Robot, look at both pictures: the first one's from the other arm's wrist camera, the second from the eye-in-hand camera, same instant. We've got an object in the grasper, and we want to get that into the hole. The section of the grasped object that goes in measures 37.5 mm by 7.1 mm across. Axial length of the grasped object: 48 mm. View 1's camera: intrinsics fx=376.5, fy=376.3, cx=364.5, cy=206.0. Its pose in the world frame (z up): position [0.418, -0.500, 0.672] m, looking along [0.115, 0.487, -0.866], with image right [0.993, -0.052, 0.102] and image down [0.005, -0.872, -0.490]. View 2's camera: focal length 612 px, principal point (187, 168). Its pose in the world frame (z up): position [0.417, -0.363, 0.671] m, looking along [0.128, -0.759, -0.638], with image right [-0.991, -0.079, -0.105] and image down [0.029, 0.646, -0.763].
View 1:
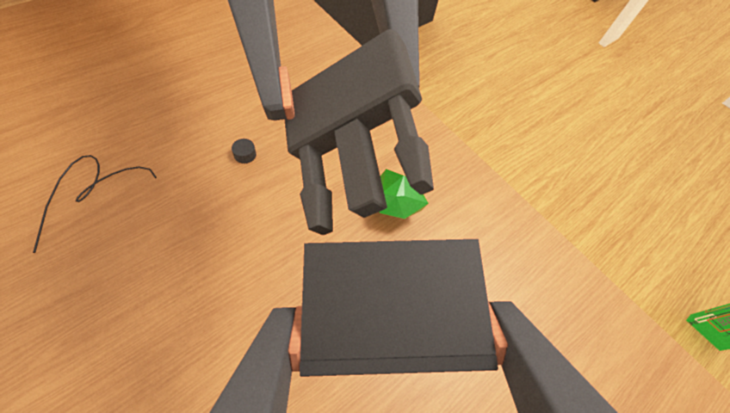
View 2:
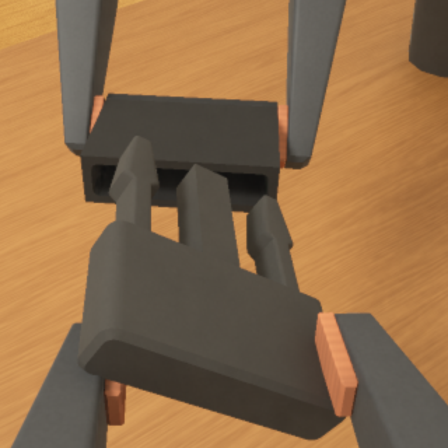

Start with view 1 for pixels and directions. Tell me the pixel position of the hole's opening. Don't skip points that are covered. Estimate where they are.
(389, 248)
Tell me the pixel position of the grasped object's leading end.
(368, 210)
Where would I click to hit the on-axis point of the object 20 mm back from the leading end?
(355, 145)
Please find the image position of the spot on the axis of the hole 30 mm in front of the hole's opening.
(384, 149)
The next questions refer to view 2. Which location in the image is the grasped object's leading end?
(201, 181)
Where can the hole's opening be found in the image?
(178, 185)
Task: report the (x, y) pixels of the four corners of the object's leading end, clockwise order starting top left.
(135, 134), (279, 201), (259, 223), (118, 160)
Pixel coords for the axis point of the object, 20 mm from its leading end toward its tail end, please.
(208, 252)
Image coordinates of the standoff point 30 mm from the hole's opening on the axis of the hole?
(159, 282)
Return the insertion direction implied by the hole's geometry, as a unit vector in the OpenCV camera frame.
[0.10, -0.56, 0.82]
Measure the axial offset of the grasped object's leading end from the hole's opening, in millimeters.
8
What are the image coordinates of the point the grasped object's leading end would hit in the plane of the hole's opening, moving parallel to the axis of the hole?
(204, 160)
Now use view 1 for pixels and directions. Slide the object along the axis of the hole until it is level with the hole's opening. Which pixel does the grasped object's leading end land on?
(369, 240)
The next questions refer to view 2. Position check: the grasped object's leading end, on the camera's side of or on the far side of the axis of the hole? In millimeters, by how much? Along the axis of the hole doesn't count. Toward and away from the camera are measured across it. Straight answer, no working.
8 mm to the camera's side
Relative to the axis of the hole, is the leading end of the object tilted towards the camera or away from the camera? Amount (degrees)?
2.2 degrees towards
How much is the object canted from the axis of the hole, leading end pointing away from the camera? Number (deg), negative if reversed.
-2.2
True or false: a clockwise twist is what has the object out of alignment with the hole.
True
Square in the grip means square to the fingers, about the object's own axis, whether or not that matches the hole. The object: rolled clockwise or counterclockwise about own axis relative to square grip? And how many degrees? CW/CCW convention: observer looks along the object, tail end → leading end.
31.3 degrees clockwise
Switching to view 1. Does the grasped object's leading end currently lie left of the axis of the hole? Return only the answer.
yes
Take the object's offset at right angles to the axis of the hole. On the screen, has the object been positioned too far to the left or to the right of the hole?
It has been positioned too far to the left.
